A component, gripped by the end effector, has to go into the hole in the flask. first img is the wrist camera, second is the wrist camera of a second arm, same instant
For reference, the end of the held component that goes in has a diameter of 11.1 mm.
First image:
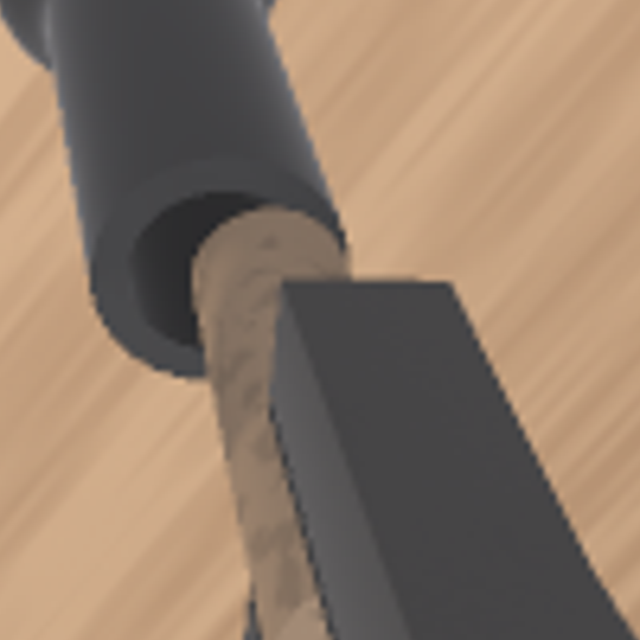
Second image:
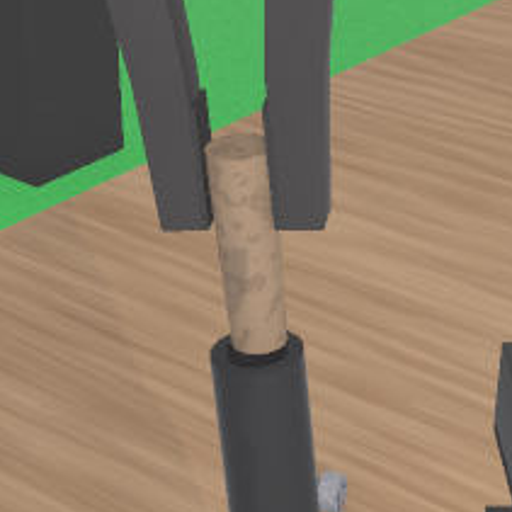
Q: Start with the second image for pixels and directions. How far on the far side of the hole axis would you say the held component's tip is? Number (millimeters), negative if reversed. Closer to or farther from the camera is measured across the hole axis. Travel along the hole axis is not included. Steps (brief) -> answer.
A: The second image: tip at [259, 340], hole at [256, 350]
The first image: tip at [268, 275], hole at [219, 271]
Let g be the gap along the axis, d the offset away from the second image's camera, and s the offset to the right in the second image
s ≈ 0.7 mm
In the second image it looks 1.8 mm out along the axis: 0.87 g + 0.49 d = 1.8
In the first image it looks 3.0 mm across the axis (right is positive): 1.0 d - 0.06 s = 3.0
Solving: g = 0.4 mm, d = 3.0 mm
=> 3.0
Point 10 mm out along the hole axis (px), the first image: [242, 356]
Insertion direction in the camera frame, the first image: [0.01, -0.40, 0.92]
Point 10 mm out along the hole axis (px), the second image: [251, 300]
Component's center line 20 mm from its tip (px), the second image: [248, 240]
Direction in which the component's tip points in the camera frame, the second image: [0.11, 0.93, 0.35]
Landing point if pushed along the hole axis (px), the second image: [259, 341]
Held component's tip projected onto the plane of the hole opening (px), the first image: [267, 272]
